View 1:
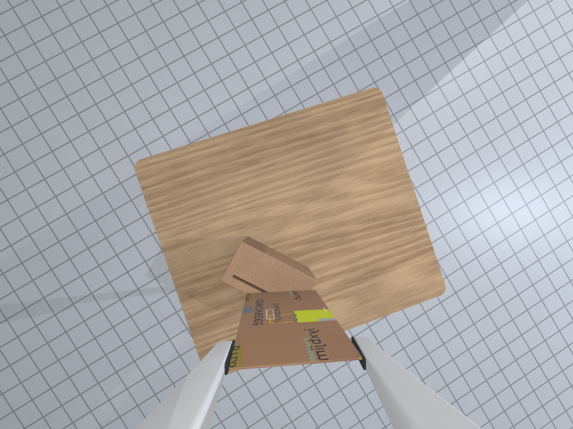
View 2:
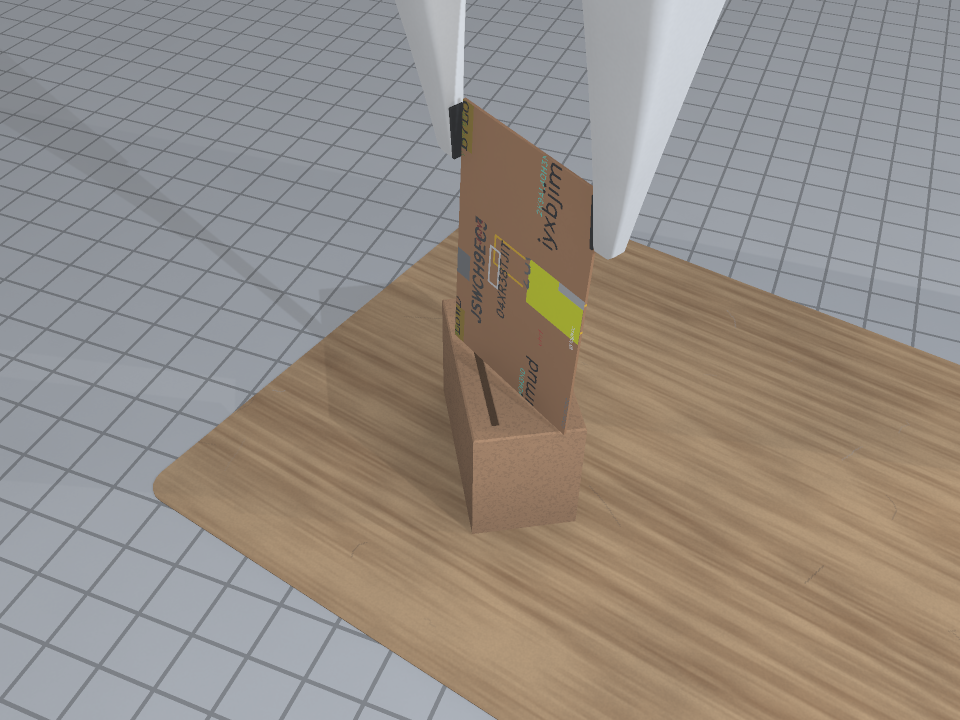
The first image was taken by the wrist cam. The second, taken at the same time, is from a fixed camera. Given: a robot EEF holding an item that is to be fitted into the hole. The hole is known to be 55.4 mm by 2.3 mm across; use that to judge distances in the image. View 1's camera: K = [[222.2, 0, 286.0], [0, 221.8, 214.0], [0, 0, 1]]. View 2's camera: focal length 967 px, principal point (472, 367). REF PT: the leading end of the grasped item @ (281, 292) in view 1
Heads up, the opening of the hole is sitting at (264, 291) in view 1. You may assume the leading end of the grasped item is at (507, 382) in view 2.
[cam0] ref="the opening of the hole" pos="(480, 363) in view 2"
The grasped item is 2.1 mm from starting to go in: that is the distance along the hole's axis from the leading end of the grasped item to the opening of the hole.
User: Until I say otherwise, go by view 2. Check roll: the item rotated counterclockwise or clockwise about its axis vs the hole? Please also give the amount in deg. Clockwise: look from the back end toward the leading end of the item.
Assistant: 29° counterclockwise

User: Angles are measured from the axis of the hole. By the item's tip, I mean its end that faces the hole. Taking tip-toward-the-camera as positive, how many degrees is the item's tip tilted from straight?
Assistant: -2 degrees

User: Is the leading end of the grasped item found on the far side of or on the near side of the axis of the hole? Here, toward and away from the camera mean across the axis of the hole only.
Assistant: Near side

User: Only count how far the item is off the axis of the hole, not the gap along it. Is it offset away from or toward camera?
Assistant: Toward

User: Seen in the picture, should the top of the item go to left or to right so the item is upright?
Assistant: left

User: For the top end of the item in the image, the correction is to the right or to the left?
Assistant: left
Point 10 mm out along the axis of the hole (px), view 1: (263, 296)
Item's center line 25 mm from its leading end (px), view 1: (284, 304)
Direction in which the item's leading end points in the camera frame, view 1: [-0.10, 0.01, 1.00]
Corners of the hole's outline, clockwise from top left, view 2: (463, 309), (470, 309), (499, 424), (491, 425)
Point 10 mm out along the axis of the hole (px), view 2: (480, 340)
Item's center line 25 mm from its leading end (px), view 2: (513, 323)
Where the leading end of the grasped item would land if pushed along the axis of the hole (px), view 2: (507, 386)
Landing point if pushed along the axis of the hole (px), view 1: (281, 291)
